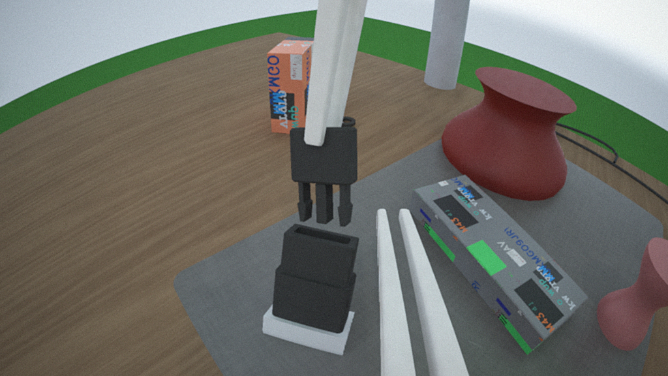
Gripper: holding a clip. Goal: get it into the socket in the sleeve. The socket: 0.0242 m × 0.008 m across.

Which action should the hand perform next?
Tilt the clip's back end 10 degrees right, pivoting on its tip. Turn it 10 degrees counterclockwise, as seen from its back end. Shift the clip 1.9 mm towards the camera. Then guide it straight in.

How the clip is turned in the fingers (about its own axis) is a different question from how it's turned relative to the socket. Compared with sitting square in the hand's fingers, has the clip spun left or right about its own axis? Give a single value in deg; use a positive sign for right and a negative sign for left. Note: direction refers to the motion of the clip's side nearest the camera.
-1
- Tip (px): [325, 221]
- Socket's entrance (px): [322, 235]
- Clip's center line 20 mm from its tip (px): [323, 175]
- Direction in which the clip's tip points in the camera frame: [0.02, 0.98, 0.22]
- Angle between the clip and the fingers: 10 degrees
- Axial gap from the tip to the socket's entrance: 5.7 mm
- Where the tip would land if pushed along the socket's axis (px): [323, 233]
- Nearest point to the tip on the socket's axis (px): [324, 222]
